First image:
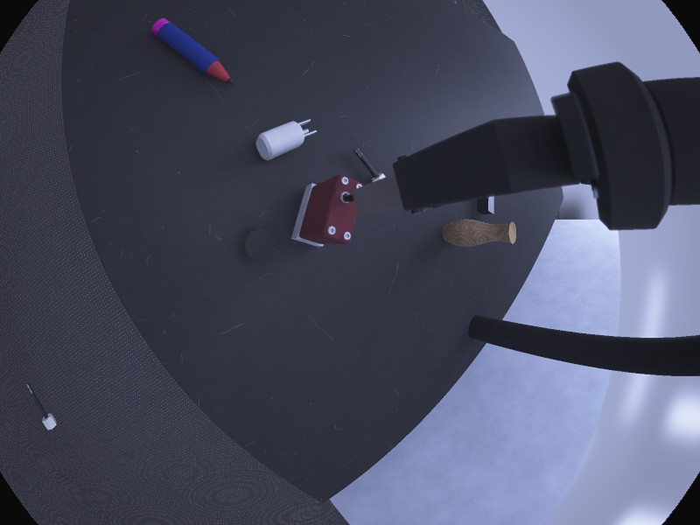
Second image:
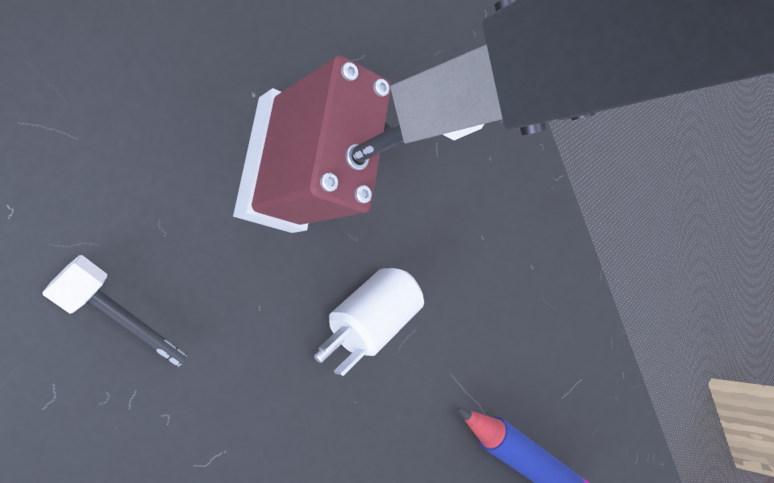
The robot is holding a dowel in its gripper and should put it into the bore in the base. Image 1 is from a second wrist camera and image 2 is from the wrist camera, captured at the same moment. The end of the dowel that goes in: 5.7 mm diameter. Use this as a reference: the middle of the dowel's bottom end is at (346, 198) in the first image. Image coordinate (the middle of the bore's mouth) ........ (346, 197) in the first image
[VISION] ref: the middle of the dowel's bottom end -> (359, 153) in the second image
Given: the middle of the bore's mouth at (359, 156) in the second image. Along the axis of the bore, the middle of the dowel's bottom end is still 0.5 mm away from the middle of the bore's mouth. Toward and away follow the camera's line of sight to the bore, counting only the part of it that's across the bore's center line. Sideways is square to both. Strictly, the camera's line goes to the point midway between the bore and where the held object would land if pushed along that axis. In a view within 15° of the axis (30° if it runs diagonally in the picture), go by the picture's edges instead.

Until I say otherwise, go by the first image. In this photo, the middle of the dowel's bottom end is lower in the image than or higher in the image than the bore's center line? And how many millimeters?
Lower, 1 mm

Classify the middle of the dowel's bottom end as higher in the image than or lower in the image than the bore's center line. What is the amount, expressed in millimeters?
Lower, 1 mm

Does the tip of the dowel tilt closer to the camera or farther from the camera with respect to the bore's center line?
Farther

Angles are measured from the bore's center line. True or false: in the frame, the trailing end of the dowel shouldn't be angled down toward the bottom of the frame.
True
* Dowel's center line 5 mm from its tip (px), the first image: (349, 197)
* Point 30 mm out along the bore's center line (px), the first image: (369, 190)
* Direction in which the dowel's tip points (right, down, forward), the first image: [-0.47, -0.18, 0.87]
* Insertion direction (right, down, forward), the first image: [-0.54, -0.06, 0.84]
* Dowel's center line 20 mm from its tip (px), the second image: (397, 134)
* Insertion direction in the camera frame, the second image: [-0.60, 0.06, 0.80]
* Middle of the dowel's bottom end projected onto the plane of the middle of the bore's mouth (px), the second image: (358, 154)
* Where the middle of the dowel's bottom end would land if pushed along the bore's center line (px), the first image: (346, 198)
